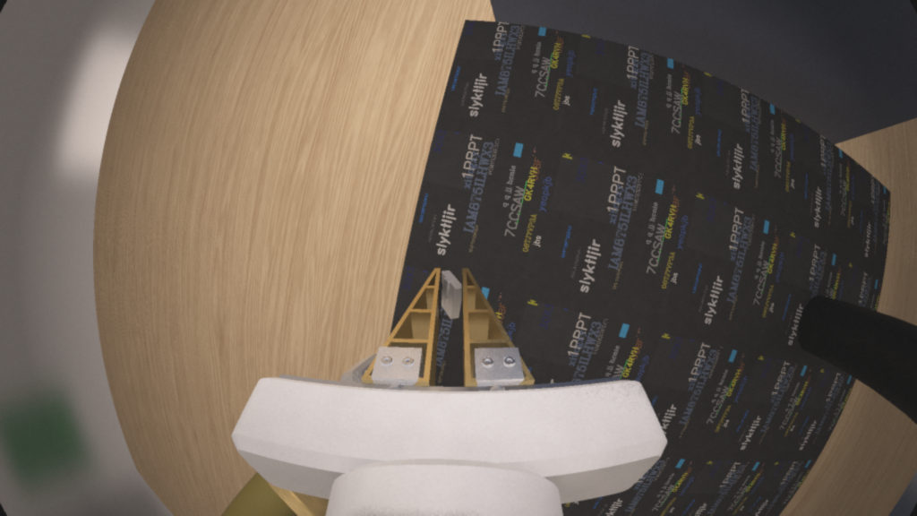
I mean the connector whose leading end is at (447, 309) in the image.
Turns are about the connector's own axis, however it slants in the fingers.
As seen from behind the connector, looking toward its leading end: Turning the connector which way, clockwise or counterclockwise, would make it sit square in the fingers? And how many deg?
clockwise, 24°

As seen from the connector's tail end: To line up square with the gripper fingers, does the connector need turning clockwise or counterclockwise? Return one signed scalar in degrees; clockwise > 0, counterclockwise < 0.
24

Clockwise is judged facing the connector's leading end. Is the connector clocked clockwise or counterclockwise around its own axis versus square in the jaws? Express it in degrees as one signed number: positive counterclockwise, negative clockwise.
-24

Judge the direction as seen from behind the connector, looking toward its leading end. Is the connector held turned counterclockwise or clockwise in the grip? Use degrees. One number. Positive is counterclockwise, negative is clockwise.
24
